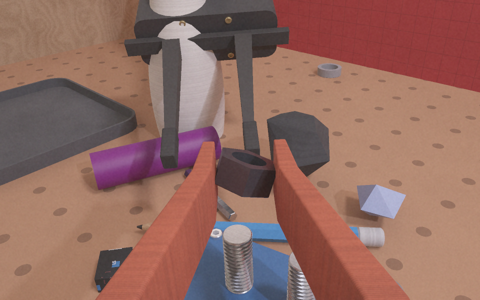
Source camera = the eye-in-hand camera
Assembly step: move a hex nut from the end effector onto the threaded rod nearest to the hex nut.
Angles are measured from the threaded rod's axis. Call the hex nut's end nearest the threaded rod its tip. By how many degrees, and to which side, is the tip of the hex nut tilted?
18° to the left

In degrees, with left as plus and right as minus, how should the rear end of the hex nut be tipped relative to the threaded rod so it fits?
+18°

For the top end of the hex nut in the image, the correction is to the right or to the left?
left

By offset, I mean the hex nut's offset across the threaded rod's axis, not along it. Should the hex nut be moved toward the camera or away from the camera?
away from the camera

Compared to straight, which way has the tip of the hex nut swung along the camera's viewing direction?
Toward the camera

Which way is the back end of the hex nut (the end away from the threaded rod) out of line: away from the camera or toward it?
Away from the camera

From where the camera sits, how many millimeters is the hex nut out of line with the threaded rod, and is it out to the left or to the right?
2.1 mm, to the right

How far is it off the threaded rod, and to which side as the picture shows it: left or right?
2.1 mm to the right

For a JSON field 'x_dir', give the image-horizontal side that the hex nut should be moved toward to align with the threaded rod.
left
